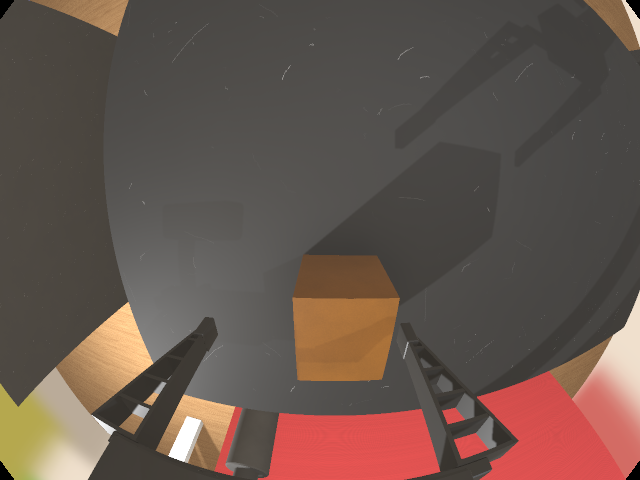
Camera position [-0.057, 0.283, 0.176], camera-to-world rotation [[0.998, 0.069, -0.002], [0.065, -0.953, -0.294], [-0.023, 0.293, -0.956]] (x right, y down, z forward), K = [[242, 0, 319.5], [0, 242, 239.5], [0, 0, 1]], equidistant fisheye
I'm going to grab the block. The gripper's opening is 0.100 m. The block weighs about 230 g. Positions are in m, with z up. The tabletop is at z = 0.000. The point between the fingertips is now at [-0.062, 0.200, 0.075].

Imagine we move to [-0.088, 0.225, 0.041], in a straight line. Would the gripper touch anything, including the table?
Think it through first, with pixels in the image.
Path of the gripper's tip: [304, 333] to [267, 262]
Height above the table: 0.075 m to 0.041 m
After 0.015 m, a finger hits the block at [382, 318].
Answer: Yes

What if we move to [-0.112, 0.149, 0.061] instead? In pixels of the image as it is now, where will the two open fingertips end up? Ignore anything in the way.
[176, 355] and [303, 372]

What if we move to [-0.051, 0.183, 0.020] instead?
[259, 304] and [388, 306]

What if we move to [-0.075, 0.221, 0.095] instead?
[171, 310] and [390, 322]
